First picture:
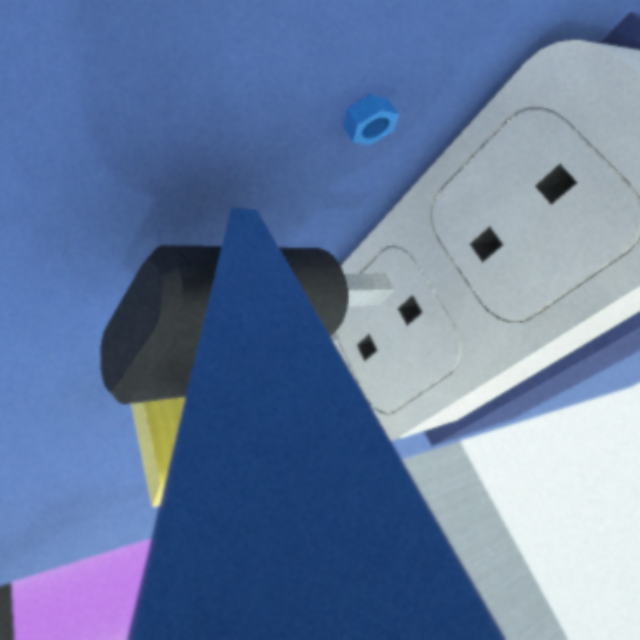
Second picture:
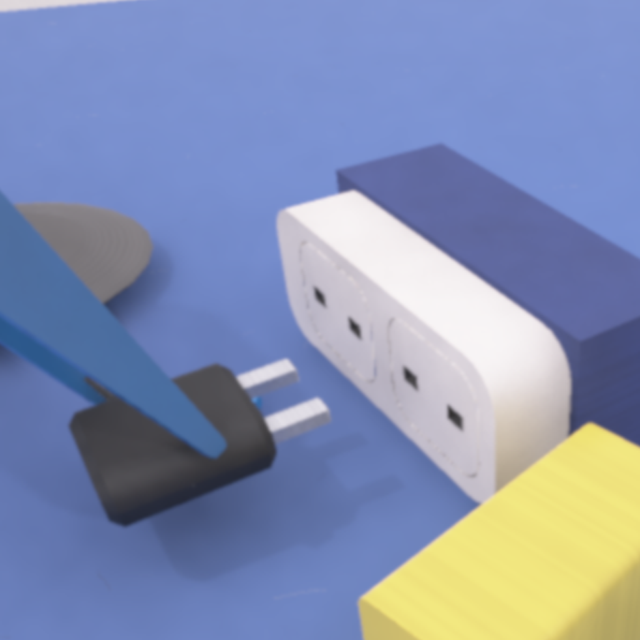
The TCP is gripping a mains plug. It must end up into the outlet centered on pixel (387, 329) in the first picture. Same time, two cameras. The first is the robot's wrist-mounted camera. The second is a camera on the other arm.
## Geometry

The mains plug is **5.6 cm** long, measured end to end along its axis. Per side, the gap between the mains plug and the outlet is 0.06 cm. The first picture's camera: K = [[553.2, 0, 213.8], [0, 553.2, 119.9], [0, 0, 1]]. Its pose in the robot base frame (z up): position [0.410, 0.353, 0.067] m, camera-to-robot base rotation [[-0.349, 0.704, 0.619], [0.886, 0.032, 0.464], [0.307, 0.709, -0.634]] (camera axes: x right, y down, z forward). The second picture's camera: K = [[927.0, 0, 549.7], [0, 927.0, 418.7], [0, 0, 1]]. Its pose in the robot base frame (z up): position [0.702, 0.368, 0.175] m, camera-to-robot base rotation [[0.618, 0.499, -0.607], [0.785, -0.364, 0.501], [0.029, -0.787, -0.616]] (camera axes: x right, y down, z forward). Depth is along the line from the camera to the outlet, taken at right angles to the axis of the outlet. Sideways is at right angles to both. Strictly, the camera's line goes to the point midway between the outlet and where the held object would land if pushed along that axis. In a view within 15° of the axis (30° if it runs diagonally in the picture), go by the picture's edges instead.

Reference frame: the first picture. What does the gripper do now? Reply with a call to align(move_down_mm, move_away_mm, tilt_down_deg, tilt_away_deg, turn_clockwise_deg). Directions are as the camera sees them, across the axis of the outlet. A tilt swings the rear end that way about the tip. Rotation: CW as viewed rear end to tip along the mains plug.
align(4.7, 19.1, 5, 3, 2)

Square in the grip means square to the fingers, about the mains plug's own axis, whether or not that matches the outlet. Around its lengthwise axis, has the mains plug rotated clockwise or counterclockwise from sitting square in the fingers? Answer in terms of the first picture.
Clockwise

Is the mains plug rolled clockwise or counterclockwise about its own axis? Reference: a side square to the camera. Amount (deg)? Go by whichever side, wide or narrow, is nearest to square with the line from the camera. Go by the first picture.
28° counterclockwise
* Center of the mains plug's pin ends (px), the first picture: (356, 315)
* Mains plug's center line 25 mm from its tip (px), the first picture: (267, 320)
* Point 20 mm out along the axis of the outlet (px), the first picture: (330, 340)
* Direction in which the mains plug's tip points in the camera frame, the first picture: [0.87, 0.13, 0.47]
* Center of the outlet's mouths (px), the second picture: (432, 397)
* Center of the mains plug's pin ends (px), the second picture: (309, 389)
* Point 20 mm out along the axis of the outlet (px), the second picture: (365, 425)
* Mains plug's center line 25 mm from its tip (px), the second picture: (216, 424)
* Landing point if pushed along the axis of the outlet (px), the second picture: (393, 356)
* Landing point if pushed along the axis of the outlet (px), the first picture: (433, 302)

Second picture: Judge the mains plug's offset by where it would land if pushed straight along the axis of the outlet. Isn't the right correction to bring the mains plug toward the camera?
Yes

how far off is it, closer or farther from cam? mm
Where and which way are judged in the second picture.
farther, 13.8 mm

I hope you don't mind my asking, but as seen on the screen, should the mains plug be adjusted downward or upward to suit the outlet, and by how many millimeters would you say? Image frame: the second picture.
Downward, 14.0 mm

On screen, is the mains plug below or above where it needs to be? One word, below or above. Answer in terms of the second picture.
above
